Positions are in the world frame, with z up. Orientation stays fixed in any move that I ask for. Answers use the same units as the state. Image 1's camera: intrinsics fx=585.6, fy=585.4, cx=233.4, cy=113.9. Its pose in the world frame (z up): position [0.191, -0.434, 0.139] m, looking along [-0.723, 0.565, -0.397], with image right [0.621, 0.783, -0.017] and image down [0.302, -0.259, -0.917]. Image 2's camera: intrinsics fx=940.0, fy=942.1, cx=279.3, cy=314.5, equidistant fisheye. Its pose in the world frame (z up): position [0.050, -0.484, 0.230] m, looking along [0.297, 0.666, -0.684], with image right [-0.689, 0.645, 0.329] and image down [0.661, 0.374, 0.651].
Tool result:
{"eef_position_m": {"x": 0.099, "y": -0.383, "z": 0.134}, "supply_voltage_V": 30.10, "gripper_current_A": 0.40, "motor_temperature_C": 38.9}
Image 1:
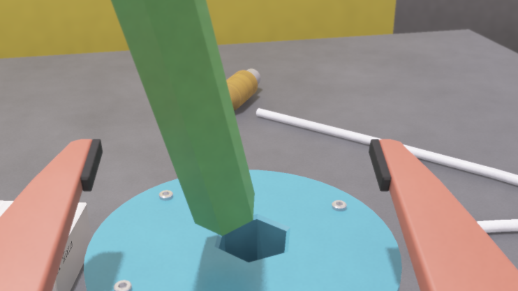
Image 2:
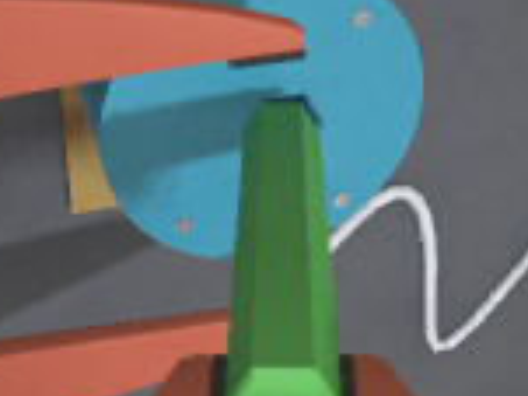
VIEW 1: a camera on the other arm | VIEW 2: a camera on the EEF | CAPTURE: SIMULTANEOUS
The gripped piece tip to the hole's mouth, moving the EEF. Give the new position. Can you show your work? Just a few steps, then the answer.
Now at {"x": 0.099, "y": -0.383, "z": 0.134}
Move by {"x": 0.002, "y": 0.008, "z": -0.011}
x: 0.099 + 0.002 = 0.101
y: -0.383 + 0.008 = -0.375
z: 0.134 - 0.011 = 0.123
=> {"x": 0.101, "y": -0.375, "z": 0.123}
